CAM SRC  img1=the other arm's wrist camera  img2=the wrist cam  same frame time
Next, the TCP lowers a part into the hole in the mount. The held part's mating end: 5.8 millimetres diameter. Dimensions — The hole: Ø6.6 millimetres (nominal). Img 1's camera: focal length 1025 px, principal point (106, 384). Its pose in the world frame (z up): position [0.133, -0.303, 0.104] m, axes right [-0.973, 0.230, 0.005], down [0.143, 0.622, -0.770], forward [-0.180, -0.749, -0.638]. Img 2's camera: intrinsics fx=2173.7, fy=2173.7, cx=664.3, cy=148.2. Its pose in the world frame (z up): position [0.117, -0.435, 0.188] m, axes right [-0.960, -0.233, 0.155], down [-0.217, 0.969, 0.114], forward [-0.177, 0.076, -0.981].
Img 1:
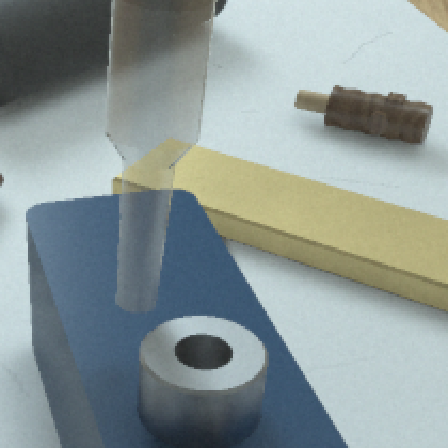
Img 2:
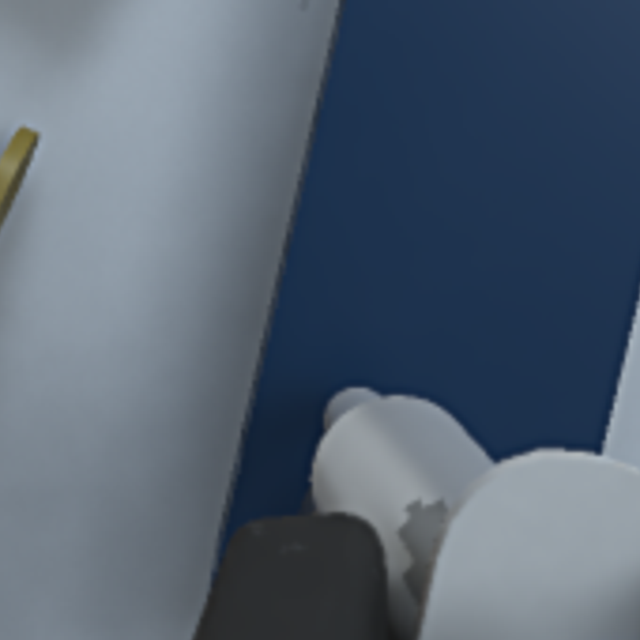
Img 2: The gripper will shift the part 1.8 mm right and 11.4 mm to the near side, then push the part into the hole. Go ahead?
Not yet. That move goes the wrong way. Tilt the part's tail end 6° left and 3° to the far side, pivoting on its tip. Move the part 1.8 mm right and 11.4 mm to the far side. Then push it straight in.
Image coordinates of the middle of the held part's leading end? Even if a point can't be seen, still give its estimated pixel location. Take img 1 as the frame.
(136, 302)
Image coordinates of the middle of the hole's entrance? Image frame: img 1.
(203, 351)
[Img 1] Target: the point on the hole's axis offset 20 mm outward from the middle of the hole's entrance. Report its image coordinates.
(216, 193)
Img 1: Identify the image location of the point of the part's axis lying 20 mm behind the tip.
(151, 141)
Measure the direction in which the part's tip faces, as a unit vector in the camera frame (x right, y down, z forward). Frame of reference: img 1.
[-0.06, 0.83, 0.56]
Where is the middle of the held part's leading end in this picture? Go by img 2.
(356, 419)
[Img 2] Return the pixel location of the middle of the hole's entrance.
(395, 568)
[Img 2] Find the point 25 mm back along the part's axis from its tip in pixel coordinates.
(403, 491)
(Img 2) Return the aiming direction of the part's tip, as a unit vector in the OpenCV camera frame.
[-0.25, -0.05, 0.97]
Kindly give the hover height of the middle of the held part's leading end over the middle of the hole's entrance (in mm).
0.4
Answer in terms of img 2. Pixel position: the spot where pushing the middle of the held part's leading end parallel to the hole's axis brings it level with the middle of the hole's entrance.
(356, 418)
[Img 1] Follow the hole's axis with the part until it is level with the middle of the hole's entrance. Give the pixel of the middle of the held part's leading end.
(135, 305)
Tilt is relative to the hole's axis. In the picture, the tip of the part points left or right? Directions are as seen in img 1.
left
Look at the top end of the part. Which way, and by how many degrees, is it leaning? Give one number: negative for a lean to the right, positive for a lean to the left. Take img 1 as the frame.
-3°
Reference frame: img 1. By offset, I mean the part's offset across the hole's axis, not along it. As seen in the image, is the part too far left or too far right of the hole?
Too far left
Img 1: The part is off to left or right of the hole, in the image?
Left
